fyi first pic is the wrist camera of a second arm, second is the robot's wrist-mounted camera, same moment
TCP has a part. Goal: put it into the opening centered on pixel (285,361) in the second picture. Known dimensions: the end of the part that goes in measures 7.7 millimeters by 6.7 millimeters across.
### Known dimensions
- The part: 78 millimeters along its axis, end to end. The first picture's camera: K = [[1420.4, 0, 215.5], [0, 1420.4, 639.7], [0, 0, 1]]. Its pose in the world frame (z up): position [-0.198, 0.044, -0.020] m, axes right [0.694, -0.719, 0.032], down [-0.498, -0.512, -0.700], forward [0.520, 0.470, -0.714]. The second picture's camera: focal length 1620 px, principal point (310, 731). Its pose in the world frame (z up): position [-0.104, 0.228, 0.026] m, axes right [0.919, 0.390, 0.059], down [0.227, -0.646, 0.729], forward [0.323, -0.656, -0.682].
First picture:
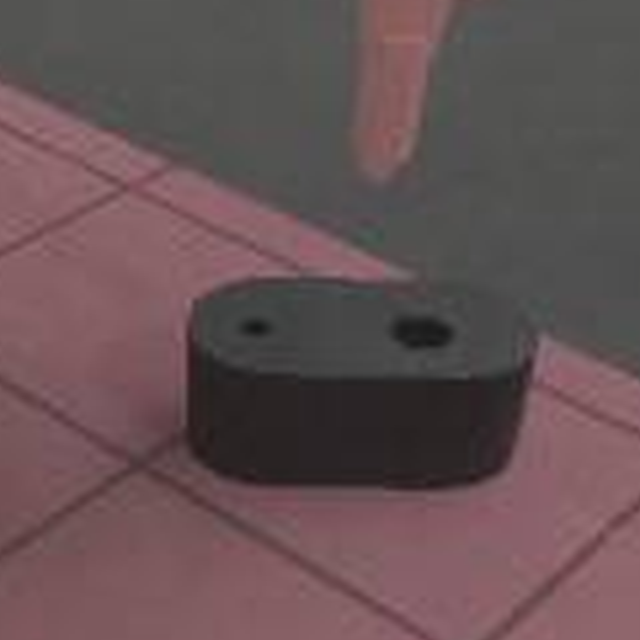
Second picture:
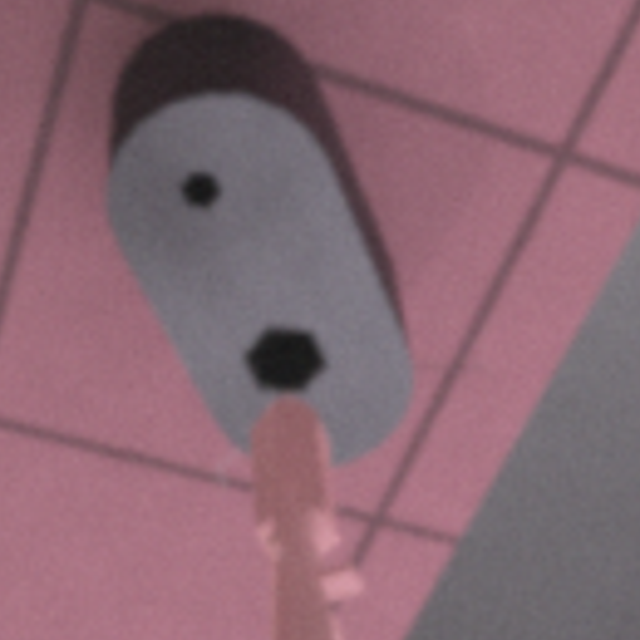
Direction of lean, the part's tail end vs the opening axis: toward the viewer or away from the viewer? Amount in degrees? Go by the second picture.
Away, 2 degrees
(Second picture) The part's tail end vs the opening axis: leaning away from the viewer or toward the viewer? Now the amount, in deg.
Away, 2 degrees
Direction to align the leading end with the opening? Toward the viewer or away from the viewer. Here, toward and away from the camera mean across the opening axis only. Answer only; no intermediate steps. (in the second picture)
Away
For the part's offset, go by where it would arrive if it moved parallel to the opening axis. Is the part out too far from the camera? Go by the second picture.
No
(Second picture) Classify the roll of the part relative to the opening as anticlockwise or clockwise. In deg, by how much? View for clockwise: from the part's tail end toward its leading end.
Clockwise, 4 degrees
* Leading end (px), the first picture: (377, 176)
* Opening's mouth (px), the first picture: (421, 331)
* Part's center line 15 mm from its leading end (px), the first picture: (396, 59)
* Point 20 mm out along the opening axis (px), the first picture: (443, 194)
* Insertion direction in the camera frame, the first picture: [-0.03, 0.70, 0.71]
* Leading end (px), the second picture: (287, 410)
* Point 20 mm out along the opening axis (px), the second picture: (294, 472)
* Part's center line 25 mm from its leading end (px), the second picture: (301, 586)
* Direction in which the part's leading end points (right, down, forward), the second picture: [-0.06, -0.75, 0.66]
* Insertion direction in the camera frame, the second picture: [-0.06, -0.73, 0.68]
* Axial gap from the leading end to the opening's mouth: 20.9 mm
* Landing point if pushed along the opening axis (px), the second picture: (277, 294)
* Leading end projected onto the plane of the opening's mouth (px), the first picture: (360, 320)
